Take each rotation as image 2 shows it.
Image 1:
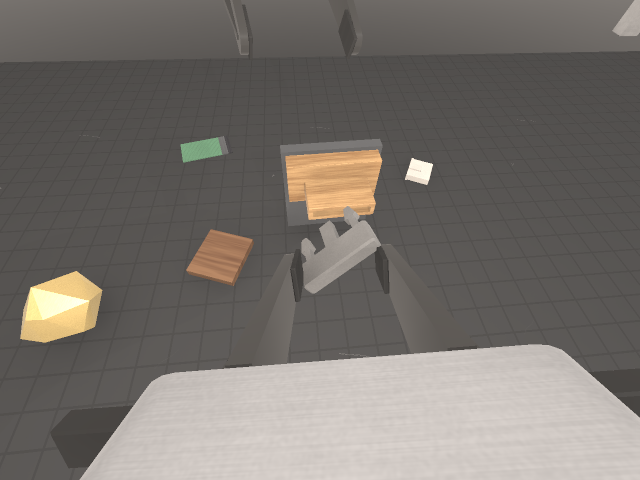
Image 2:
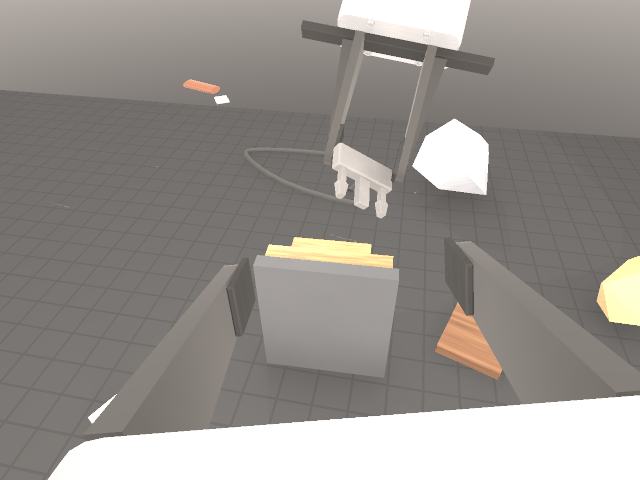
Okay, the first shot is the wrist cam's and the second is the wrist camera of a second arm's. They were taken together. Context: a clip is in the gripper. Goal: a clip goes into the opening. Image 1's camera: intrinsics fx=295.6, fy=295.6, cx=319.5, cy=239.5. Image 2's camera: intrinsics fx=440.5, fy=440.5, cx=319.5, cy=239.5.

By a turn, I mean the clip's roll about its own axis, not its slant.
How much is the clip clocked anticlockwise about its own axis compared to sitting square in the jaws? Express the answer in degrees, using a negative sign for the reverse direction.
-31

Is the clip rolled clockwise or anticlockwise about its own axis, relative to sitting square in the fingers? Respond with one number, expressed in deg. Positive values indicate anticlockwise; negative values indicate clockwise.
-31
